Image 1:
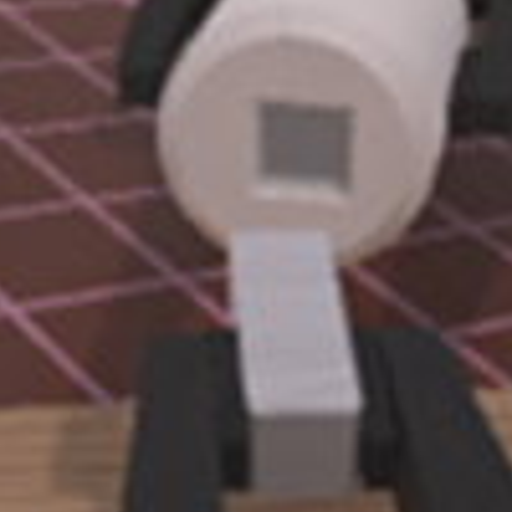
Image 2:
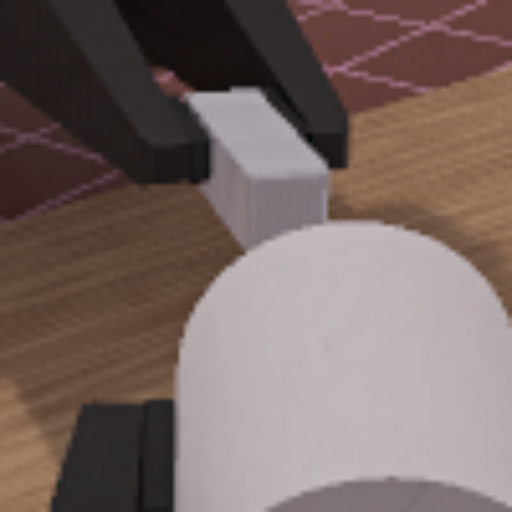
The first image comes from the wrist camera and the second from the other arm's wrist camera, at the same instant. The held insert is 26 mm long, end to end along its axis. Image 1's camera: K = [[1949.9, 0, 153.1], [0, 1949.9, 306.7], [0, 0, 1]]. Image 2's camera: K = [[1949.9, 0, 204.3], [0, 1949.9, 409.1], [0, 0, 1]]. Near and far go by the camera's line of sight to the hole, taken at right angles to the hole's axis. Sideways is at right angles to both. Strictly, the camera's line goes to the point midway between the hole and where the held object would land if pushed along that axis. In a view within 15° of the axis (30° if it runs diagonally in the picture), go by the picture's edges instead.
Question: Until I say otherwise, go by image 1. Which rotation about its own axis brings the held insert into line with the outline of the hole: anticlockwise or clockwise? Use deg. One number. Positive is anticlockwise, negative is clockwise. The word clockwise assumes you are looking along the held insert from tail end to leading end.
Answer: -0.6
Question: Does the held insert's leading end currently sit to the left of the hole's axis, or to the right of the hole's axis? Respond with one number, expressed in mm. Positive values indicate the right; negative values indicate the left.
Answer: 2.1
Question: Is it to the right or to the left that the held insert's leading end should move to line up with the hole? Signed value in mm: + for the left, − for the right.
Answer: 2.1
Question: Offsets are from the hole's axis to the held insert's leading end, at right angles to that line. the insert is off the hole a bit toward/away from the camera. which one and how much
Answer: toward, 0.8 mm
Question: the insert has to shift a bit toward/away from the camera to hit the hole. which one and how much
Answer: away, 0.8 mm
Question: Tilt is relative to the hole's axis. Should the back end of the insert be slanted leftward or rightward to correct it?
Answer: It should be slanted leftward.
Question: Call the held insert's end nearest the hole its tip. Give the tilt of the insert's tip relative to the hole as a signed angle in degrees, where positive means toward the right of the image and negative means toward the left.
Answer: -14.5°
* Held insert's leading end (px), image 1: (276, 271)
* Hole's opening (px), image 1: (302, 151)
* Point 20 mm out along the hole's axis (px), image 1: (264, 234)
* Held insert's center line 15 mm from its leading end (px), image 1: (291, 370)
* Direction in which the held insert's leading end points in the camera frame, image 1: [-0.02, -0.50, 0.87]
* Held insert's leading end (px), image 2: (289, 213)
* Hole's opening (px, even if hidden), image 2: (331, 361)
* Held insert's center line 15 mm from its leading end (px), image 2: (246, 160)
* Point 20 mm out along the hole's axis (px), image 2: (319, 249)
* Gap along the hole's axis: 27.2 mm
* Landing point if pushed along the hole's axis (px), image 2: (302, 360)
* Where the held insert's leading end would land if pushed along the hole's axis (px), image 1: (326, 152)
